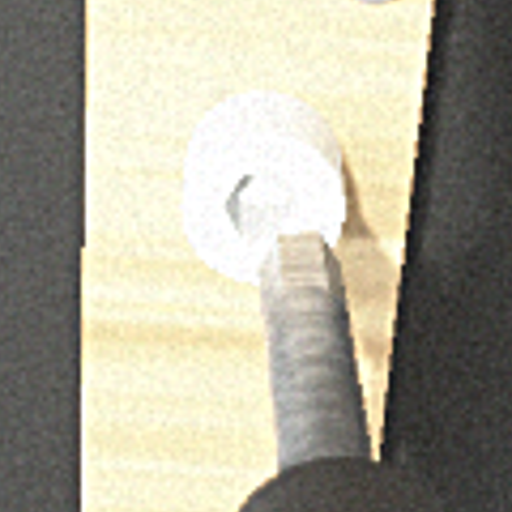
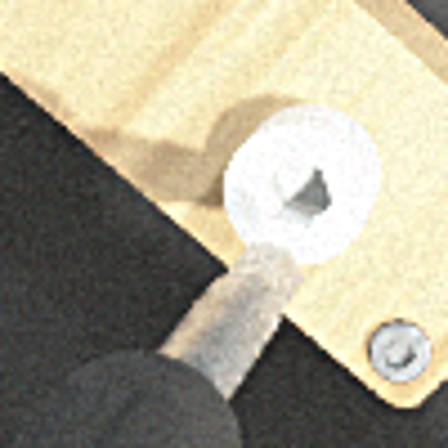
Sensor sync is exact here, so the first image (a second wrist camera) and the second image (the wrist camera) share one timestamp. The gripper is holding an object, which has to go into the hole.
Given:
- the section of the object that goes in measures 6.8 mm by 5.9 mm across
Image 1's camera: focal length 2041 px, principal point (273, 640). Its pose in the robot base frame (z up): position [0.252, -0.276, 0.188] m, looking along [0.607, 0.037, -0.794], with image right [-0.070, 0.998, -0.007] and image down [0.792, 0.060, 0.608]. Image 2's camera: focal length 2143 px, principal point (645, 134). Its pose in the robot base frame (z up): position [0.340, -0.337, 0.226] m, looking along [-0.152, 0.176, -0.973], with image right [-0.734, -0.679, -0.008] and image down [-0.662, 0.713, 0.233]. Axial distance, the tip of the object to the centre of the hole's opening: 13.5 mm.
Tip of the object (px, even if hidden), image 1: (297, 262)
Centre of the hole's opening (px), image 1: (263, 210)
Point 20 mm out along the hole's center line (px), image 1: (260, 322)
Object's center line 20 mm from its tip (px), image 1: (315, 395)
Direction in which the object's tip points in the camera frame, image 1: [-0.06, -0.63, 0.78]
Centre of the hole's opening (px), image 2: (296, 195)
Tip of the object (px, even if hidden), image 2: (269, 271)
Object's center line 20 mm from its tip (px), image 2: (211, 350)
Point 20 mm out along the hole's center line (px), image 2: (258, 254)
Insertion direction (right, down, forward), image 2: [0.01, -0.23, 0.97]
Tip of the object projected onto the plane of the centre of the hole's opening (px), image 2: (294, 230)
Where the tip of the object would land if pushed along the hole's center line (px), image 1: (297, 189)
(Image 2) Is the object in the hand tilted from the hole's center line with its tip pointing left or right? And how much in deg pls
Right, 3 degrees
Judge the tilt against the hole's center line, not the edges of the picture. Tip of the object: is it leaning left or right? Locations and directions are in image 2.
Right.
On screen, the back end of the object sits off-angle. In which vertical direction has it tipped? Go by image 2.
Down
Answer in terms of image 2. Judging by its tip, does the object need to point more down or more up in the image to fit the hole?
down
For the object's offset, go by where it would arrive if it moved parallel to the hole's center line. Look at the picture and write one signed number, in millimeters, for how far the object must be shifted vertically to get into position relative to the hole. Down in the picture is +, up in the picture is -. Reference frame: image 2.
-4 mm
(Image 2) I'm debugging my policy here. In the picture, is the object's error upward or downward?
Downward
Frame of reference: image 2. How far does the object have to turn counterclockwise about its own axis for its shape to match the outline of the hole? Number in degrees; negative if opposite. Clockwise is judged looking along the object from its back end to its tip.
-4
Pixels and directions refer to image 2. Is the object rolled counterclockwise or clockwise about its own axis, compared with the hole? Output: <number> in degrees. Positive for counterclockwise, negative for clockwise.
4
